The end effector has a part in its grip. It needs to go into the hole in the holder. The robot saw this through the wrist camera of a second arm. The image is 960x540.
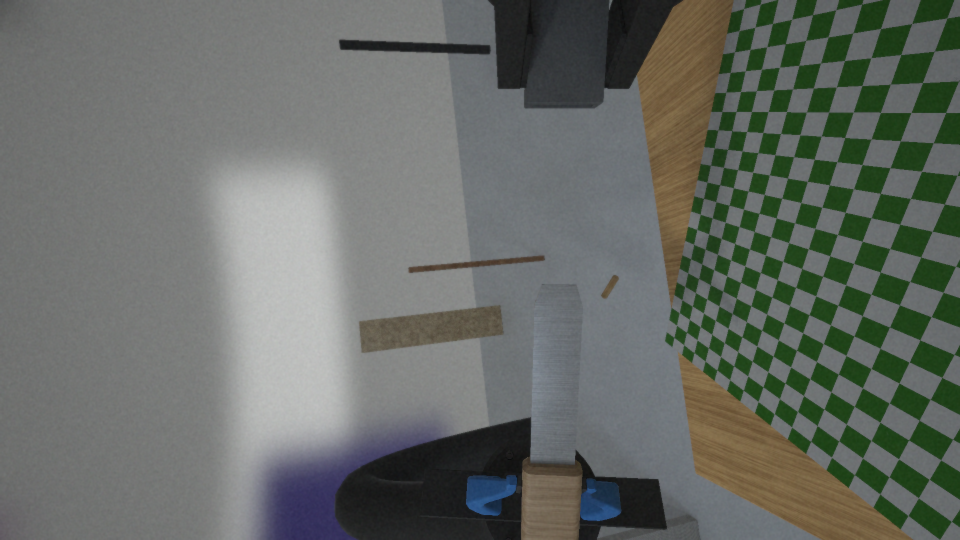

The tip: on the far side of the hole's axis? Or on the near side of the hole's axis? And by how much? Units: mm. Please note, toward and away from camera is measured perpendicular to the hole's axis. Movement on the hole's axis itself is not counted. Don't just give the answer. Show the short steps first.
Tip at (559, 284), hole at (562, 106)
Gap along the axis ≈ 60.6 mm
Pushed straight in, it lands at (566, 106)
Its miss has a component of 1.0 px to the far side
Scale that way ≈ 0.59 px/mm
Offset = 1.0 / 0.59 = 1.7 mm
Answer: 1.7 mm to the far side
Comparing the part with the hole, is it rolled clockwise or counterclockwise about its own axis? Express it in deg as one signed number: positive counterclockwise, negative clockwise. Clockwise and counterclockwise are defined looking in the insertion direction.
4
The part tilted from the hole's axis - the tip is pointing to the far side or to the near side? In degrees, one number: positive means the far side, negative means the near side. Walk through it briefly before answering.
Tip at (559, 284)
50 mm back along its center line: (554, 409)
If it were straight, that would be at (554, 409)
The difference has a component of 0.3 px to the far side
At about 1.36 px/mm, that's 0.3 / 1.36 = 0.2 mm
Its back end leans asin(0.2 / 50) = 0° that way
Answer: 0
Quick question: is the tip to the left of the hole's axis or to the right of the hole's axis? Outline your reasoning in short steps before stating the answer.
Tip at (559, 284), hole at (562, 106)
Gap along the axis ≈ 60.6 mm
Pushed straight in, it lands at (566, 106)
Its miss has a component of 3.8 px right
Scale that way ≈ 3.1 px/mm
Offset = 3.8 / 3.1 = 1.2 mm
Answer: Right
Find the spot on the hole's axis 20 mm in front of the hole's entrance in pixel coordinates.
(560, 169)
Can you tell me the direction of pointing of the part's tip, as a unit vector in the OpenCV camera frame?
[0.00, -0.98, -0.22]
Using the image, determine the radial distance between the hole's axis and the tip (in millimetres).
2.1
